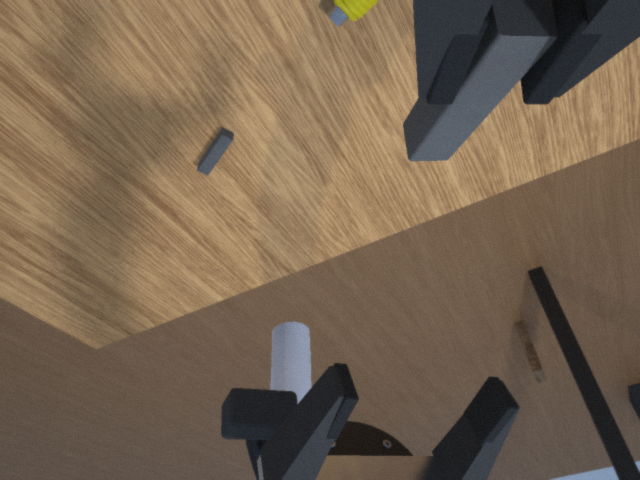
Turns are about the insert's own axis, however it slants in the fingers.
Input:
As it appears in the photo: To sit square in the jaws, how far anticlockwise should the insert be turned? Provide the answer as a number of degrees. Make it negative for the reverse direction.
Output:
-6

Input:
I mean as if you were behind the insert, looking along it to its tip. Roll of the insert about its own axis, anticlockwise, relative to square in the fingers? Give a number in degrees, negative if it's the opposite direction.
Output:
6

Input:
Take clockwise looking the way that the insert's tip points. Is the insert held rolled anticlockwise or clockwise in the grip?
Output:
Anticlockwise

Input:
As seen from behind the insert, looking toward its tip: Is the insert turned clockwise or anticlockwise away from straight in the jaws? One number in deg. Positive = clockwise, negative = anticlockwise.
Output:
-6
